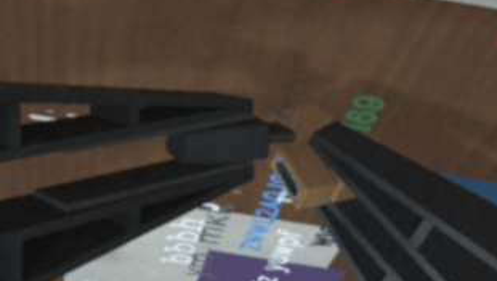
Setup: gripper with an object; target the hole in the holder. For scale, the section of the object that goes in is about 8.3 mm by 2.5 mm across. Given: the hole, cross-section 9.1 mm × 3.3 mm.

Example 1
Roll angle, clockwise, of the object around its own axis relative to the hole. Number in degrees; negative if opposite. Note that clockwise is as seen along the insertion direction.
-31

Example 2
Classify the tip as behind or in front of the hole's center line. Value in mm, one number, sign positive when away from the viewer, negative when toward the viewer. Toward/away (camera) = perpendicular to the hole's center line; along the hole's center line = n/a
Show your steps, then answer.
Tip at (285, 131), hole at (286, 177)
Gap along the axis ≈ 0.3 mm
Pushed straight in, it lands at (286, 131)
Its miss has a component of 8.0 px toward the viewer
Scale that way ≈ 2.66 px/mm
Offset = 8.0 / 2.66 = 3.0 mm
=> -3.0

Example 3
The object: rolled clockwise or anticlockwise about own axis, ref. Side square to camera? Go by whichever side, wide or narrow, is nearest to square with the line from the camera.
Clockwise

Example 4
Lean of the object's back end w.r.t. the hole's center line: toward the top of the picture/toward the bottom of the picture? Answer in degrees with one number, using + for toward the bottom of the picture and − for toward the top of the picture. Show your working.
Tip at (285, 131)
20 mm back along its center line: (199, 140)
If it were straight, that would be at (200, 143)
The difference has a component of 3.7 px toward the top of the picture
At about 5.26 px/mm, that's 3.7 / 5.26 = 0.7 mm
Its back end leans asin(0.7 / 20) = 2° that way, so its tip points toward the bottom of the picture
=> -2

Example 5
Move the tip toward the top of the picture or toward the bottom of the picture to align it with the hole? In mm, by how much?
Down, 9.1 mm

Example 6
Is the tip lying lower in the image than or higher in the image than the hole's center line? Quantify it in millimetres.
Higher, 9.1 mm

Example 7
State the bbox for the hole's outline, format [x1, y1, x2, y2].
[276, 158, 298, 196]

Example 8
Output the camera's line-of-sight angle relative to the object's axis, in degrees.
57°

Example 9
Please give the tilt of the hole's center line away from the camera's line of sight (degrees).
57°

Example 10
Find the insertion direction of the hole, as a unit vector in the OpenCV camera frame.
[0.89, -0.01, 0.46]

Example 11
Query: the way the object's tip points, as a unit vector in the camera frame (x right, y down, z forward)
[0.90, 0.02, 0.44]

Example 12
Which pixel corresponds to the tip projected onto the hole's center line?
(285, 177)
